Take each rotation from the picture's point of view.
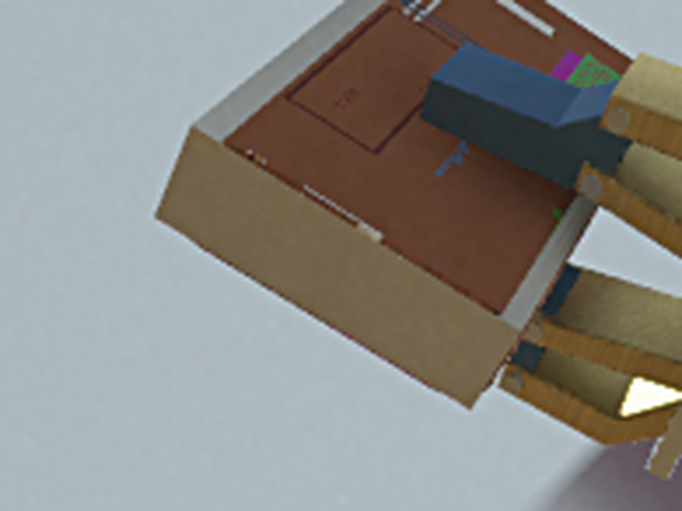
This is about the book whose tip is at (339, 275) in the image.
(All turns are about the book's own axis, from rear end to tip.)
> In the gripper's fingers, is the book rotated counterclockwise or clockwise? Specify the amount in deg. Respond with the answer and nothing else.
clockwise, 9°
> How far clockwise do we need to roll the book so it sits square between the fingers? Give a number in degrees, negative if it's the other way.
-9
